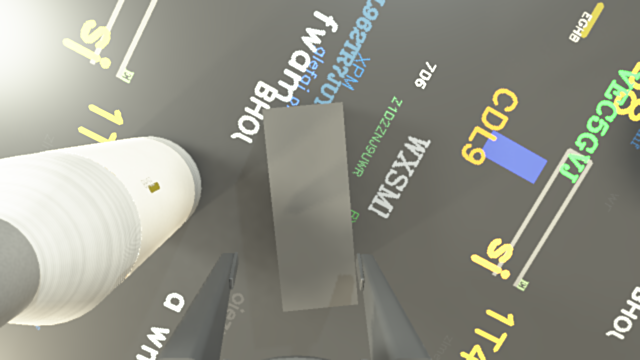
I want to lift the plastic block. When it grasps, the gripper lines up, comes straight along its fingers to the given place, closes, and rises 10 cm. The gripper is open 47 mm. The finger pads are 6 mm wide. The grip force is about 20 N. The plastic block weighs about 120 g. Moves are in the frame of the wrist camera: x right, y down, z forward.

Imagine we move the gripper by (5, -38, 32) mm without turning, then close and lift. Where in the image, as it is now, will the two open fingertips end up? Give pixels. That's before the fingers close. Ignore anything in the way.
(261, 165) and (361, 167)

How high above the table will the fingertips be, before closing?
23 mm

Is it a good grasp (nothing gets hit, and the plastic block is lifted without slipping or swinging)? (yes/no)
yes

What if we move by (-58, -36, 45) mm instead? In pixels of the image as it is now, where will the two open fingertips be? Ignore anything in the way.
(138, 168) and (233, 170)

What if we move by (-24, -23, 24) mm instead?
(194, 196) and (299, 198)

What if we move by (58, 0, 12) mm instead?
(379, 252) and (488, 253)

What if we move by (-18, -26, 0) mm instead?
(192, 193) and (311, 194)

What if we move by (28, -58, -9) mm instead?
(307, 106) and (430, 109)

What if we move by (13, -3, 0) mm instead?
(270, 249) and (388, 250)

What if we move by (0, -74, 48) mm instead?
(255, 94) and (348, 96)
